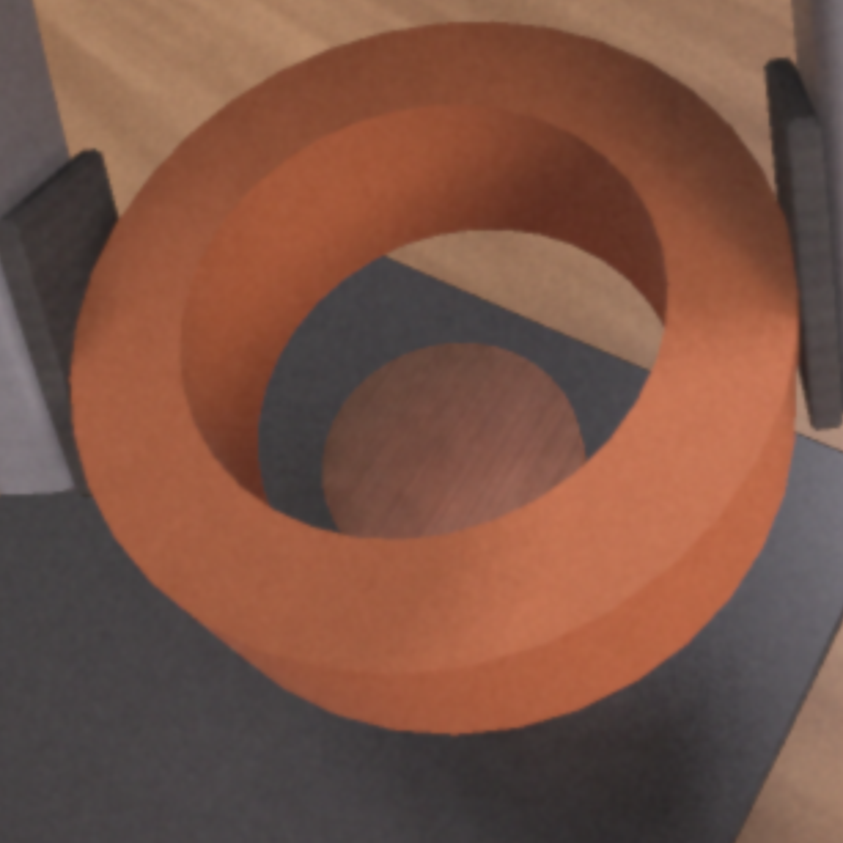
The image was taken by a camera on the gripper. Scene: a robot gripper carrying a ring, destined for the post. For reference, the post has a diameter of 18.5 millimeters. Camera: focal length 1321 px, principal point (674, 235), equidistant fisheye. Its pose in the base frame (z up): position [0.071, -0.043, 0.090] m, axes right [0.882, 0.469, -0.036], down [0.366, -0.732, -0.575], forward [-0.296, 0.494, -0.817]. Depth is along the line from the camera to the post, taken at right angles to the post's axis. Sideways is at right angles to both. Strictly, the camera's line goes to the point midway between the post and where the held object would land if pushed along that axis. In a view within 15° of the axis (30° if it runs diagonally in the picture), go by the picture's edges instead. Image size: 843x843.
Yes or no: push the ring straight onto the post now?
No. Tilt the ring's top 2° right, pivoting on its lower end. Move the ring 4.4 mm away from the camera. Then push it straight on.
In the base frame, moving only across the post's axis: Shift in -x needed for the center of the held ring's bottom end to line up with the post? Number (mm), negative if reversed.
4.7
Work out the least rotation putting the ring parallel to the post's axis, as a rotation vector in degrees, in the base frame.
[-2, 1, 0]
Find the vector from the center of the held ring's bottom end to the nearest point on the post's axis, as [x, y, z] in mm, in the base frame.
[-4.7, 1.2, 0.0]
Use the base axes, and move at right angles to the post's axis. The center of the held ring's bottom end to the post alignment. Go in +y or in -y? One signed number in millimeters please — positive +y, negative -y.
1.2
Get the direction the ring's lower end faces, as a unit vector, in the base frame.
[0.02, 0.03, -1.00]
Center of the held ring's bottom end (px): (464, 411)
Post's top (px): (449, 457)
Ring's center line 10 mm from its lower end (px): (426, 327)
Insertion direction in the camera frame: [0.04, 0.58, 0.82]
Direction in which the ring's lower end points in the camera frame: [0.07, 0.56, 0.83]
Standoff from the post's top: 13.0 mm
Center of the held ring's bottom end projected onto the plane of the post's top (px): (497, 499)
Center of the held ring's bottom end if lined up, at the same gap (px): (411, 364)
